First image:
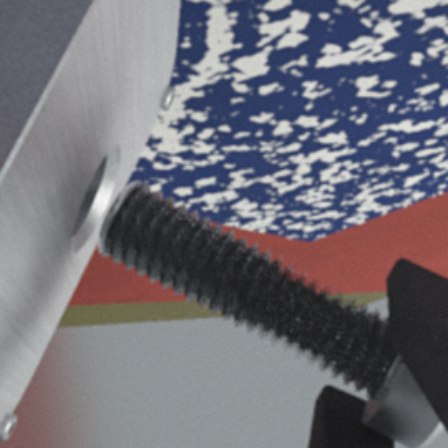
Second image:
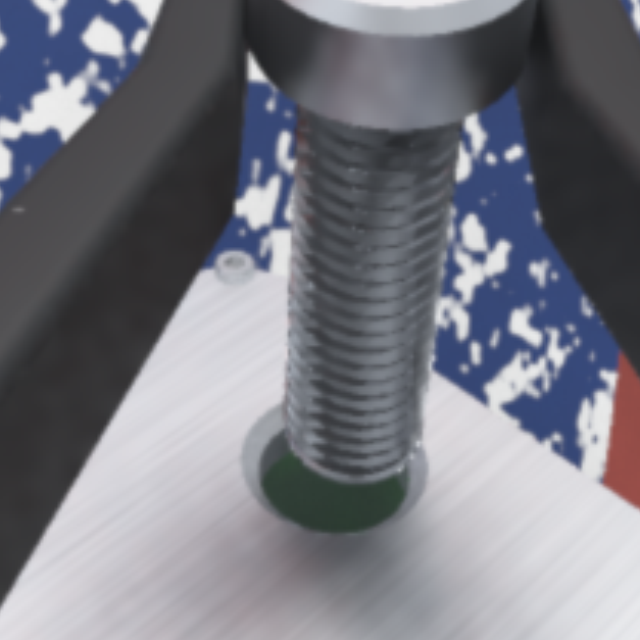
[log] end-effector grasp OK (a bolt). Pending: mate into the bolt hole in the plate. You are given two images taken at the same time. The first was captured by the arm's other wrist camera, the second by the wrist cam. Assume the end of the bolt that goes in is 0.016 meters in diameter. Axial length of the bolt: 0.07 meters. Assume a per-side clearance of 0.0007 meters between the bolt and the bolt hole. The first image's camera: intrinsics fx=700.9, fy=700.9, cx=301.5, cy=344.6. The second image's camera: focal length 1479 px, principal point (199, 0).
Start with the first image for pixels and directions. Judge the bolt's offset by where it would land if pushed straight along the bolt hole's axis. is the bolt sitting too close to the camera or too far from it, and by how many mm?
too far from the camera, 1.7 mm
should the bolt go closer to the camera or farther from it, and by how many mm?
closer to the camera, 1.7 mm
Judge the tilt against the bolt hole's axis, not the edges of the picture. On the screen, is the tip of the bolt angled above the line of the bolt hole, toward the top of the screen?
Yes
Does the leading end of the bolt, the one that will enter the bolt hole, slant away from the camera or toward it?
away
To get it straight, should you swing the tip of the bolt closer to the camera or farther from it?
closer
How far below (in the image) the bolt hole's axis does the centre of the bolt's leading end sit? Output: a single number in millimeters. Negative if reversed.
1.3
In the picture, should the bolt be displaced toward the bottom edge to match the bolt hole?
No
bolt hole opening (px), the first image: (97, 199)
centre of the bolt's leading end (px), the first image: (119, 216)
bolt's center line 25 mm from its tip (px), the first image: (237, 280)
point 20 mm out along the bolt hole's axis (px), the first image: (198, 244)
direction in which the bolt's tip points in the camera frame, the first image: [-0.88, -0.47, -0.02]
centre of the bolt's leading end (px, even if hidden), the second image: (352, 426)
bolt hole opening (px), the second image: (334, 460)
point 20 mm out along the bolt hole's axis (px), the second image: (341, 328)
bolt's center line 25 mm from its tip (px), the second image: (364, 280)
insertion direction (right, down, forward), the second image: [0.01, 0.87, 0.50]
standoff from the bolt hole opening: 4.6 mm
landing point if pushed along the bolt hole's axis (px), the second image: (350, 454)
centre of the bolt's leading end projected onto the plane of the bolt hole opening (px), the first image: (96, 206)
